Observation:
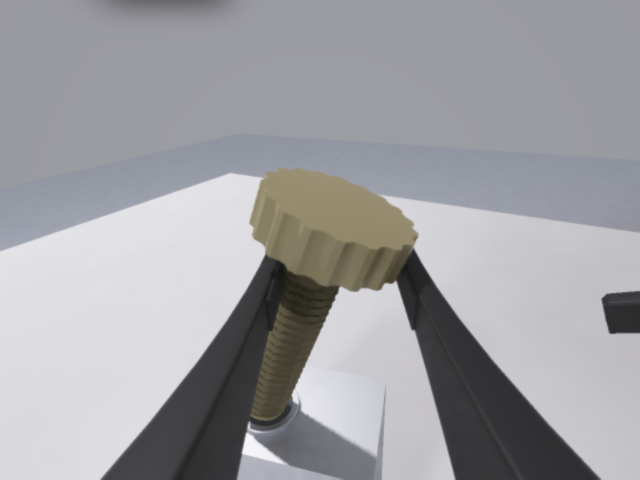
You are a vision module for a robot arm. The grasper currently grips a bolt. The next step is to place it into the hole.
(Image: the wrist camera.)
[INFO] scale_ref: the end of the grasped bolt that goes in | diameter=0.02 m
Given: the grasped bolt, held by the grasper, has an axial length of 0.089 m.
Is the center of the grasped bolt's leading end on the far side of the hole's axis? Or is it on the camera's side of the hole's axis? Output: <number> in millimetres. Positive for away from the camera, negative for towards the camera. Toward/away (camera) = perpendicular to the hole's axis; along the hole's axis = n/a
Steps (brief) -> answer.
Lower end at (263, 398), hole at (268, 403)
Gap along the axis ≈ 5.3 mm
Pushed straight in, it lands at (264, 407)
Its miss has a component of 3.5 px towards the camera
Scale that way ≈ 2.03 px/mm
Offset = 3.5 / 2.03 = 1.7 mm
Final answer: -1.7
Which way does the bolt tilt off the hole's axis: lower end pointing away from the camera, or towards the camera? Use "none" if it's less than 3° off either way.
away
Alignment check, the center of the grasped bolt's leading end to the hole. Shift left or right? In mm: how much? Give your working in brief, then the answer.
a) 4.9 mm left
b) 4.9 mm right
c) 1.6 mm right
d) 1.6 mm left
Lower end at (263, 398), hole at (268, 403)
Gap along the axis ≈ 5.3 mm
Pushed straight in, it lands at (264, 407)
Its miss has a component of 4.0 px left
Scale that way ≈ 2.51 px/mm
Offset = 4.0 / 2.51 = 1.6 mm
Final answer: c
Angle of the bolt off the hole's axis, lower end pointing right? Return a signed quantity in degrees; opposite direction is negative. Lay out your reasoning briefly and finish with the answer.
Lower end at (263, 398)
50 mm back along its center line: (300, 304)
If it were straight, that would be at (247, 293)
The difference has a component of 50.2 px right
At about 2.96 px/mm, that's 50.2 / 2.96 = 17.0 mm
Its rear end leans asin(17.0 / 50) = 20° that way, so its lower end points left
Final answer: -20
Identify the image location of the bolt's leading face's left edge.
(240, 398)
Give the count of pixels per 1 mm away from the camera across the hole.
2.0
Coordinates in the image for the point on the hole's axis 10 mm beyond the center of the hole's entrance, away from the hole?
(265, 385)
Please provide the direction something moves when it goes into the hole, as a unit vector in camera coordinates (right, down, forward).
[0.04, 0.91, 0.41]
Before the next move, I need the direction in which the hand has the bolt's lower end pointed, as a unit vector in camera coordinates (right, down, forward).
[-0.32, 0.84, 0.43]
